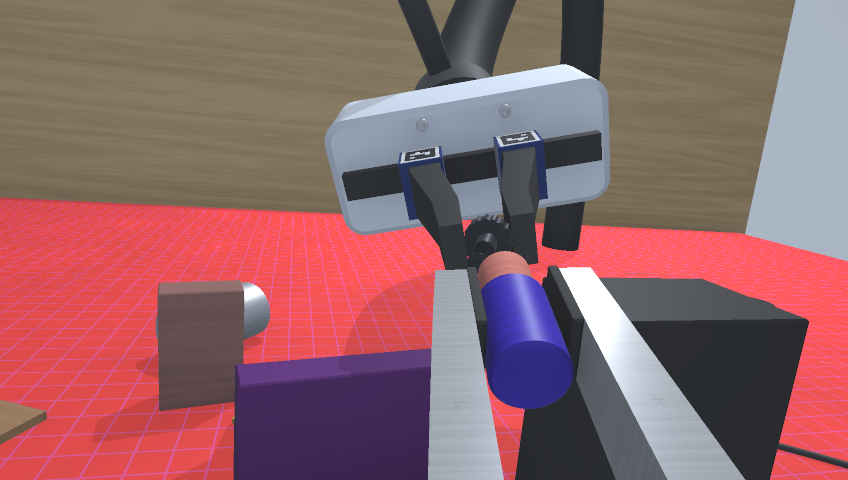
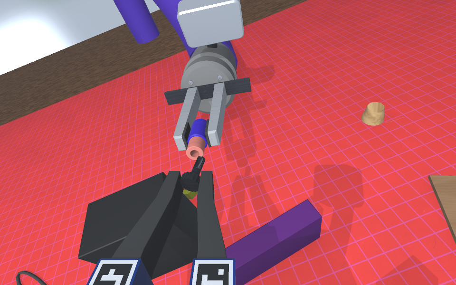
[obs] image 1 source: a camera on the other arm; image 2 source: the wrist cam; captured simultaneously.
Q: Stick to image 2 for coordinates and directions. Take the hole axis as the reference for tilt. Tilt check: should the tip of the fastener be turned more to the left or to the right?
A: left
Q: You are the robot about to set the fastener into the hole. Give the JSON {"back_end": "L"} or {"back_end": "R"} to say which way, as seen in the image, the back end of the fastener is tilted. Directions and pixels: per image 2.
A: {"back_end": "L"}
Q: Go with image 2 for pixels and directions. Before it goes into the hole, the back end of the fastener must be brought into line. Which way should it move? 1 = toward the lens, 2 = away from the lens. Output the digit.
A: 1
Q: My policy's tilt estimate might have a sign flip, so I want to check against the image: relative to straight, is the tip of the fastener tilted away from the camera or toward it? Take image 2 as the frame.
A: The tip is tilted toward the camera.
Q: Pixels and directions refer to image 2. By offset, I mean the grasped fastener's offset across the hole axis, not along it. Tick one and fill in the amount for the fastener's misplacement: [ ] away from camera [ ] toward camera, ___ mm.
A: Toward camera, 2 mm
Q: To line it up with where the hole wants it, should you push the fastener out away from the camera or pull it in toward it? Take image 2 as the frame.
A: Push out
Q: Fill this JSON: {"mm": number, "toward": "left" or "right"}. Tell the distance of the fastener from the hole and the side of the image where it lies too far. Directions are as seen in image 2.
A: {"mm": 5, "toward": "right"}
